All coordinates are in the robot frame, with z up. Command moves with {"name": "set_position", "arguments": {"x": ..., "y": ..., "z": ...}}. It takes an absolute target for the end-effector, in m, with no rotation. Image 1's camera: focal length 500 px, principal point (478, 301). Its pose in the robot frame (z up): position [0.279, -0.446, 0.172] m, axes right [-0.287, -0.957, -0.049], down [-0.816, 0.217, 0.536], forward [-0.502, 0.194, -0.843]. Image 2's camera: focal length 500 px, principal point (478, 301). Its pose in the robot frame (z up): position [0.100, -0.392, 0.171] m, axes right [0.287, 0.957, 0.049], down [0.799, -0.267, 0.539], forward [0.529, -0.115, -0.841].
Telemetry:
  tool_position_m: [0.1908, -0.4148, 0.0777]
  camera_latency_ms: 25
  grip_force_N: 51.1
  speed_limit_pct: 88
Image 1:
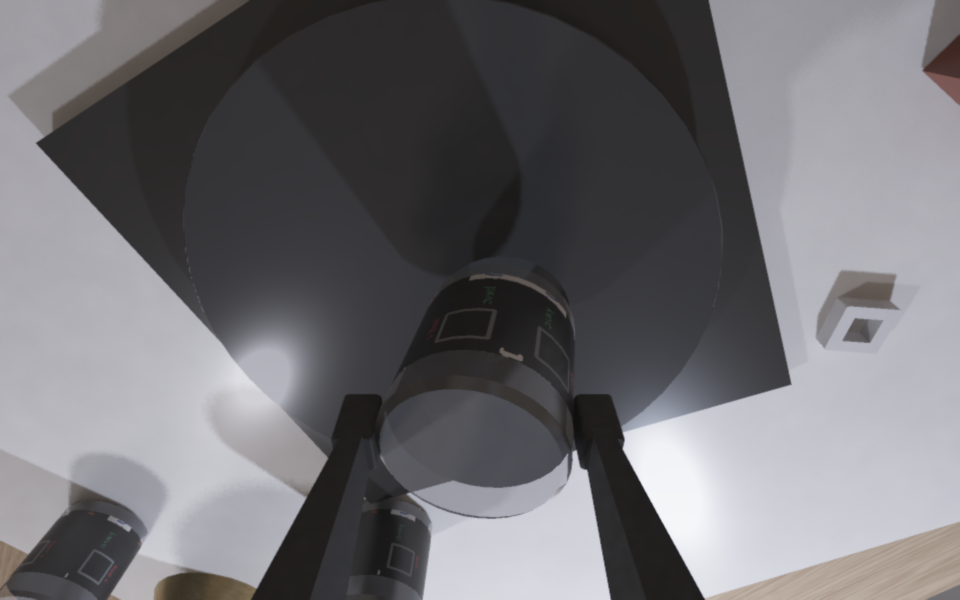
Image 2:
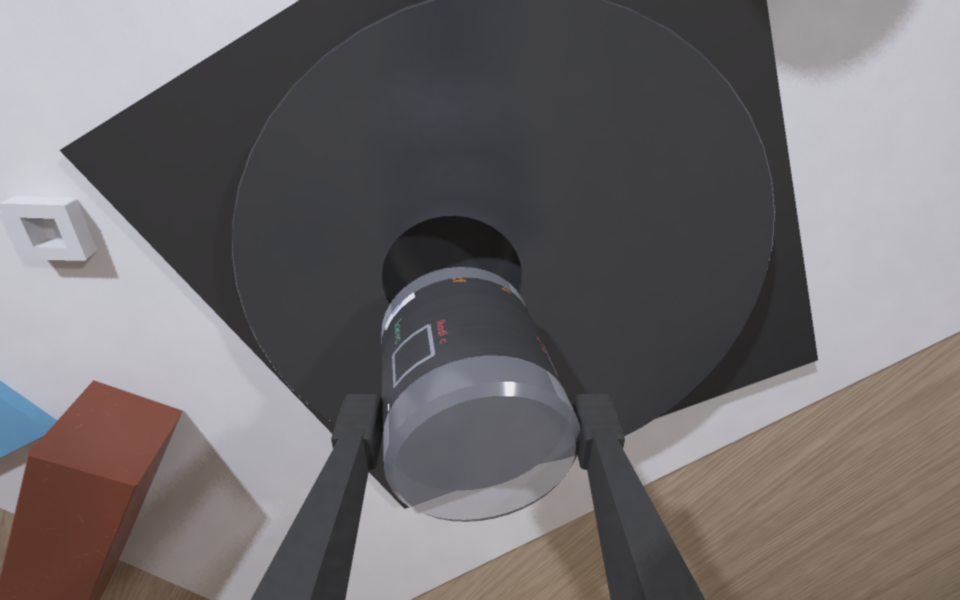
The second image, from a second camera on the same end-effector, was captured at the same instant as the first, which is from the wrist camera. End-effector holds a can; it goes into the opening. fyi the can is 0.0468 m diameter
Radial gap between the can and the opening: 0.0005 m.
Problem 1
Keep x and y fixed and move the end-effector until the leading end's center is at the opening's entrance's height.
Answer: {"name": "set_position", "arguments": {"x": 0.1908, "y": -0.4148, "z": 0.0609}}
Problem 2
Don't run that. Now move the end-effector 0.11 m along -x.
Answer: {"name": "set_position", "arguments": {"x": 0.0808, "y": -0.4148, "z": 0.0777}}
